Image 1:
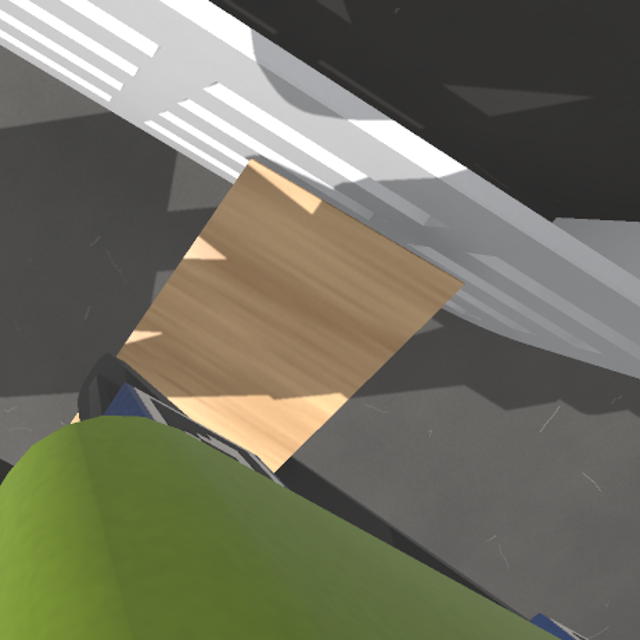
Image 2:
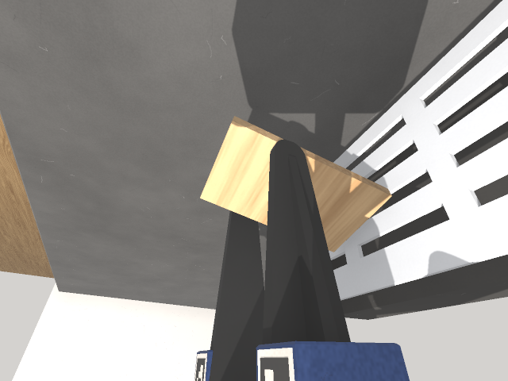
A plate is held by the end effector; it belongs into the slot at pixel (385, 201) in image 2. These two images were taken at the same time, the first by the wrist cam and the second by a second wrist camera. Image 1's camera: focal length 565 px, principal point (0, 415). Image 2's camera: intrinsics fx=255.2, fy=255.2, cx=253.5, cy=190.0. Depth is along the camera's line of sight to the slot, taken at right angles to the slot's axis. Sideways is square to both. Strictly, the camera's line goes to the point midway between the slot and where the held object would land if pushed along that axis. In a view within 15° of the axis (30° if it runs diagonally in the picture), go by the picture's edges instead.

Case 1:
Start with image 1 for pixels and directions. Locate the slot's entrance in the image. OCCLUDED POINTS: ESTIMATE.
(283, 162)
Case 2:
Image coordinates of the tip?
(353, 217)
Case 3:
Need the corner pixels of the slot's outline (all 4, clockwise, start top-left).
(177, 103), (187, 97), (389, 222), (369, 220)
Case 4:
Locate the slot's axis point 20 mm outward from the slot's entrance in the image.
(217, 263)
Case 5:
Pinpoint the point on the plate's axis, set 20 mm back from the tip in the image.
(277, 310)
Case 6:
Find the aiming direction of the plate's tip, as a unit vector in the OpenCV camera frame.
[0.43, -0.73, -0.53]
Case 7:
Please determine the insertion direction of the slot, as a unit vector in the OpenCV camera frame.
[0.46, -0.82, -0.35]
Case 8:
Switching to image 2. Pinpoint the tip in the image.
(359, 223)
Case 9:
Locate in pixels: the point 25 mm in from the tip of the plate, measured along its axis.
(314, 203)
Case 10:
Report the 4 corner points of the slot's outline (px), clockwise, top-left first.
(351, 216), (426, 168), (432, 181), (353, 227)
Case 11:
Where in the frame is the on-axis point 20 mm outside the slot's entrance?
(348, 191)
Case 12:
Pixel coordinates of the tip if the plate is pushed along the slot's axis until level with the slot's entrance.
(363, 224)
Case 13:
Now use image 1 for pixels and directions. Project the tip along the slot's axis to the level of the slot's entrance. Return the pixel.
(363, 204)
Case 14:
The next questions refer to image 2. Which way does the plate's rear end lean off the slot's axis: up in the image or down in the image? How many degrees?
9 deg up
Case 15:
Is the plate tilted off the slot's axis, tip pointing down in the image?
yes
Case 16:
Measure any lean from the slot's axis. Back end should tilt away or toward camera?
toward
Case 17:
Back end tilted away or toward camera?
away
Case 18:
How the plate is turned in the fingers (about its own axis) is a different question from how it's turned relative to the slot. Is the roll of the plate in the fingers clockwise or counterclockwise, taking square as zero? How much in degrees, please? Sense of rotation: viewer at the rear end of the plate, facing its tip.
16 deg counterclockwise
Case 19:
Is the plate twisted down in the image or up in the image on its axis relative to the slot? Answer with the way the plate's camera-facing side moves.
up
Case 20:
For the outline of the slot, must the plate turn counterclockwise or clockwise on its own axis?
clockwise
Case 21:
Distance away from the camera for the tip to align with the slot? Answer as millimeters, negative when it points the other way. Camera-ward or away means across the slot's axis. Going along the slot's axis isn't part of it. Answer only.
-9.3
